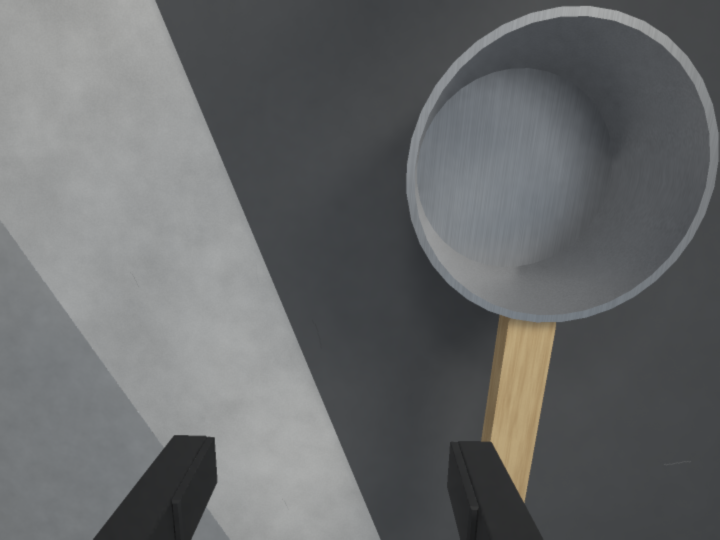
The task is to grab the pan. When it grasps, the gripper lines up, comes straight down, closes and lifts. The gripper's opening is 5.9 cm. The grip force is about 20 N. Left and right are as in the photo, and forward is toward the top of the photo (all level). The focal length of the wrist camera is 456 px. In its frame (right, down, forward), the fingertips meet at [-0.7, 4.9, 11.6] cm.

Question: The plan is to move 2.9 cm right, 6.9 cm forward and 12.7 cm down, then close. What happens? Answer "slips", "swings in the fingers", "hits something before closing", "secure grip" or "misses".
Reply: secure grip
